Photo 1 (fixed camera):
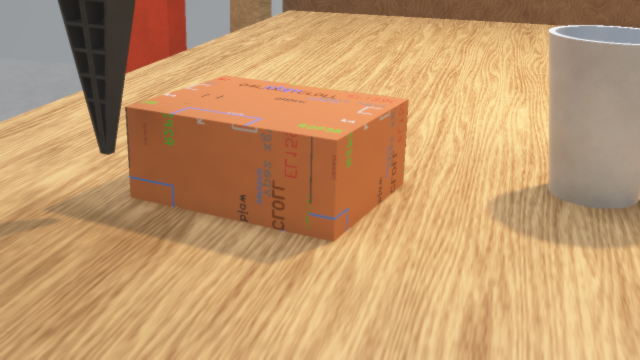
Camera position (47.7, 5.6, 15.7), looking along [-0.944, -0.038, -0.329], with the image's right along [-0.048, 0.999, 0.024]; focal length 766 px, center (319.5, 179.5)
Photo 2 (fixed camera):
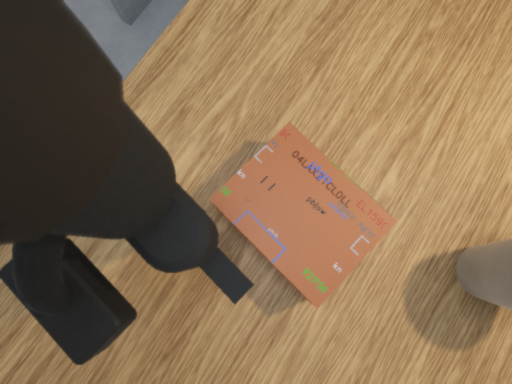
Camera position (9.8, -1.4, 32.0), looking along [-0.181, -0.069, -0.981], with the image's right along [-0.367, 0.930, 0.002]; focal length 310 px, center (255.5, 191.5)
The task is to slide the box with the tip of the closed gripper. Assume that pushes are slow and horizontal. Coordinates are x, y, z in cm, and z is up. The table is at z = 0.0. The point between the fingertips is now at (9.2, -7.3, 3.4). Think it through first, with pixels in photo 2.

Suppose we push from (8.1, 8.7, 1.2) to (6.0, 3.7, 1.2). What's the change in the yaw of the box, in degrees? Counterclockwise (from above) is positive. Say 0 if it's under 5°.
Center of mass: (298, 213)
Path: (359, 275) to (317, 235)
Looking along the push, its line passes 0.1 cm right of the center of mass.
That leaves almost no lever to turn it.
Answer: 0
